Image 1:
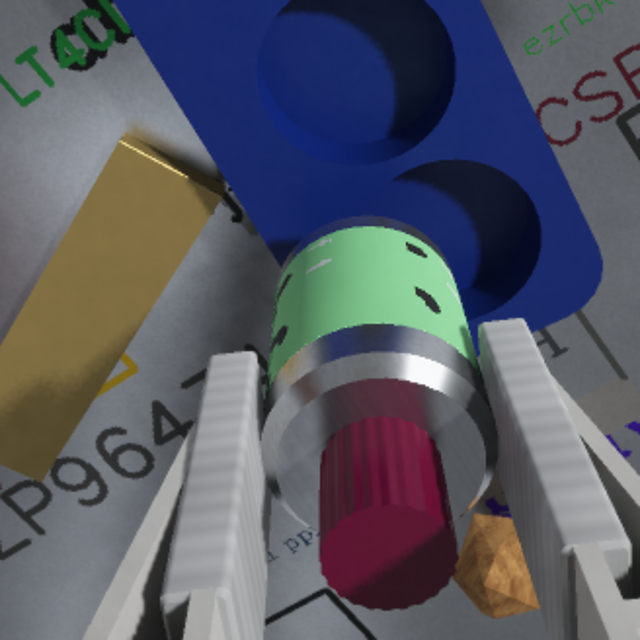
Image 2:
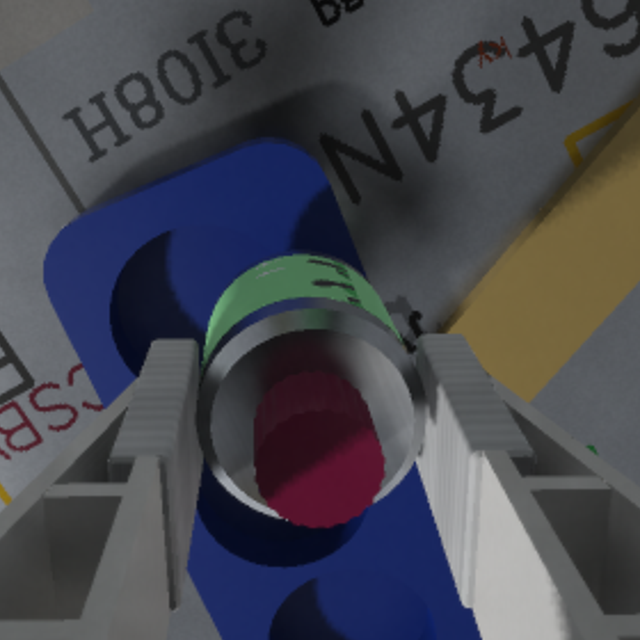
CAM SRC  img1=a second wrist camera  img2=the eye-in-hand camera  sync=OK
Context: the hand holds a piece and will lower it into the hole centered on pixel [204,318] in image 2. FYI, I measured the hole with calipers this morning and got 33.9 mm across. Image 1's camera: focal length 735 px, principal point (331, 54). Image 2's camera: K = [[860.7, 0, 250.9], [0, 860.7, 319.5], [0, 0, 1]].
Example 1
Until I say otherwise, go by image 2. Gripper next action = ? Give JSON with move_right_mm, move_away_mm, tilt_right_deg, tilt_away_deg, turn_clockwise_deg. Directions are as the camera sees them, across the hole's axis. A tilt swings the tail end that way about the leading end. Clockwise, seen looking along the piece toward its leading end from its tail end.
{"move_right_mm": -16.1, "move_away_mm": 0.8, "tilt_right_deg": 0, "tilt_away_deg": 0, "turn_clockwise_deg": 0}
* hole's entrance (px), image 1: (449, 244)
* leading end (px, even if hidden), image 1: (364, 288)
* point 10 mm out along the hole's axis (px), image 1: (459, 275)
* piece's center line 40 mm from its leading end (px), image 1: (382, 489)
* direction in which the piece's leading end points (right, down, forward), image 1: [-0.01, -0.28, 0.96]
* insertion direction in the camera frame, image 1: [-0.01, -0.29, 0.96]
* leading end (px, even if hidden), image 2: (297, 334)
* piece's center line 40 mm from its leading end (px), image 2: (314, 437)
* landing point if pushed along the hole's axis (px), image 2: (294, 316)
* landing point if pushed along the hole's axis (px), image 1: (361, 253)
